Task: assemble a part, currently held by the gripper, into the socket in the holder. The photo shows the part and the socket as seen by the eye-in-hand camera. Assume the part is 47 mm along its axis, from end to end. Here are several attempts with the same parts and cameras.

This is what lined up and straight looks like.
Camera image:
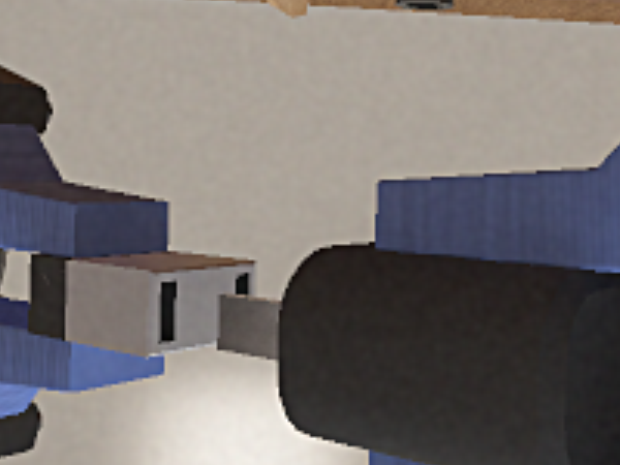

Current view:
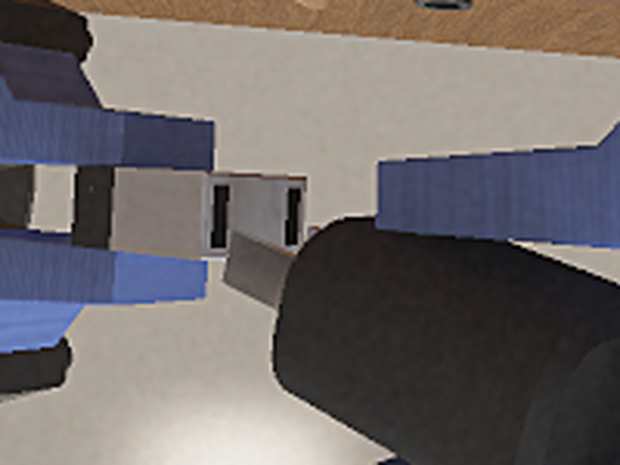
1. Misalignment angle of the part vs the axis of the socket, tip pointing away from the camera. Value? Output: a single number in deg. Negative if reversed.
0.1
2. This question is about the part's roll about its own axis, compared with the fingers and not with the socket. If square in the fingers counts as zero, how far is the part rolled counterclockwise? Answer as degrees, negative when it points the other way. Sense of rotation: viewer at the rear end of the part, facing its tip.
-0.2
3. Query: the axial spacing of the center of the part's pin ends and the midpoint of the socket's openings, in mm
2

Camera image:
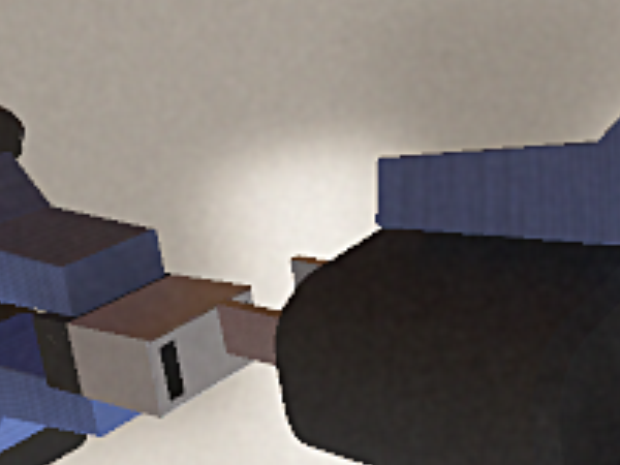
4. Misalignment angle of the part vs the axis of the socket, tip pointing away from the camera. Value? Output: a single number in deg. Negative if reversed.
-1.3
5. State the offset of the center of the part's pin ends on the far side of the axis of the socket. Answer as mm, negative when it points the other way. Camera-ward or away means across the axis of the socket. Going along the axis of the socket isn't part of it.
-3
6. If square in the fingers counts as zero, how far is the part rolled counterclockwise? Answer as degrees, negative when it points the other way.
19.8
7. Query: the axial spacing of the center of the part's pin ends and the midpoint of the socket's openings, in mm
10

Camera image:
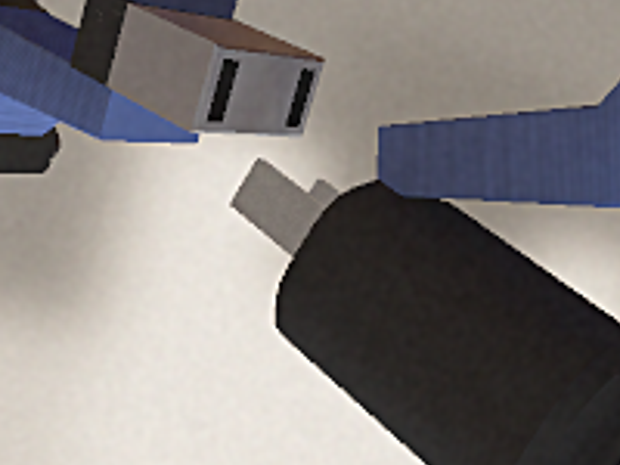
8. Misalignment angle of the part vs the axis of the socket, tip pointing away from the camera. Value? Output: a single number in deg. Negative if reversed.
-4.2
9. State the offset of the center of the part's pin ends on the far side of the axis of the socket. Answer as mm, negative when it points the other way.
7
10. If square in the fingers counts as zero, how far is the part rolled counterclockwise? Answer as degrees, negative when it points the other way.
-12.4
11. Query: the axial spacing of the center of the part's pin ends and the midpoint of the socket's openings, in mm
3

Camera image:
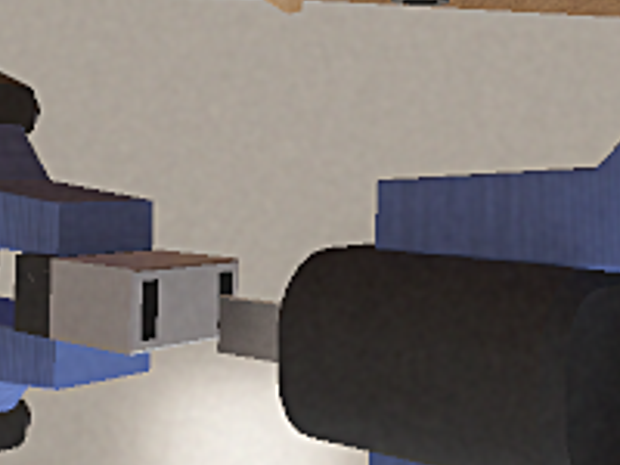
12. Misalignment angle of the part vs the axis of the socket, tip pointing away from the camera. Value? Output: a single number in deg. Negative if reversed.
-0.1
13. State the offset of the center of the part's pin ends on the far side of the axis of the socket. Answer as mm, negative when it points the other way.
0
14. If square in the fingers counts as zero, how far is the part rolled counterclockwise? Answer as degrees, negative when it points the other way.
0.4
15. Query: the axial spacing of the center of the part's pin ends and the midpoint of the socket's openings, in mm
12

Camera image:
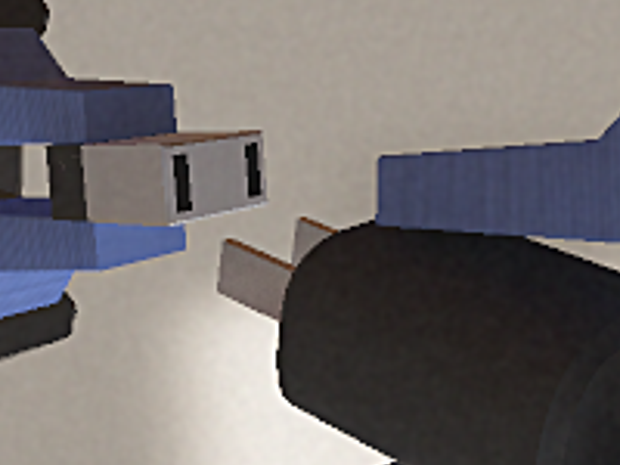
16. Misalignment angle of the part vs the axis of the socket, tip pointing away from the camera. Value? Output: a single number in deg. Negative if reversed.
-3.8
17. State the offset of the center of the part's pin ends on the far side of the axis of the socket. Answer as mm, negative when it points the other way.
-5
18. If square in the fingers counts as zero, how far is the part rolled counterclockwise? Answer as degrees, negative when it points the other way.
9.4
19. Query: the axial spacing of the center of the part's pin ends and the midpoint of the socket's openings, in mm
12

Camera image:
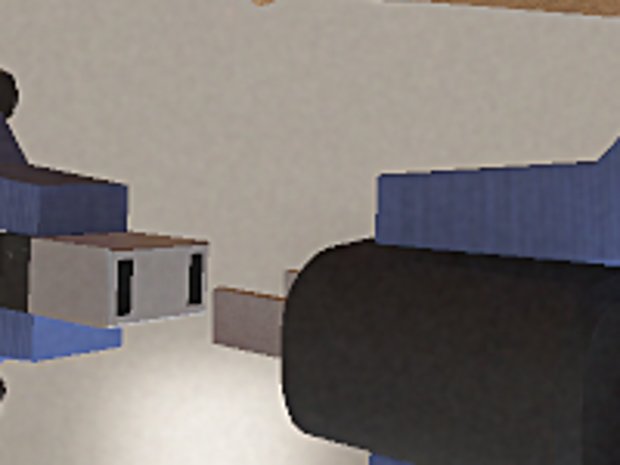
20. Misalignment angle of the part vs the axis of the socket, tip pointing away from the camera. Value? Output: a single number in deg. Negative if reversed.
-2.3
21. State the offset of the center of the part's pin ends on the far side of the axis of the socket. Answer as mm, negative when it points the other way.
-5
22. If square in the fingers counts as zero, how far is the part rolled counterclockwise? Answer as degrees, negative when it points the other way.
4.3
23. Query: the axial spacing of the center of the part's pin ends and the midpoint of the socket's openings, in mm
21

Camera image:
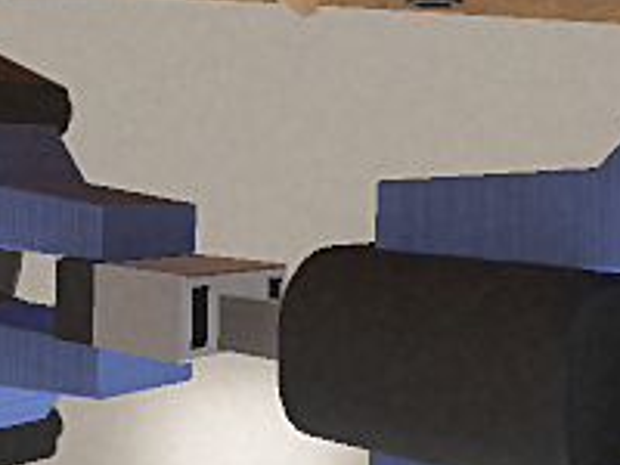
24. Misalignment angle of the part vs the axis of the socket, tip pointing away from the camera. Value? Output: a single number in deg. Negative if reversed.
0.0
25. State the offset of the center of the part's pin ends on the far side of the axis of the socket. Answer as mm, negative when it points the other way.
0
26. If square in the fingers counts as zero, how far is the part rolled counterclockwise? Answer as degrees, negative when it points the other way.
0.0
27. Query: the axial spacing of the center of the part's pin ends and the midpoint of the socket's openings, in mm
3
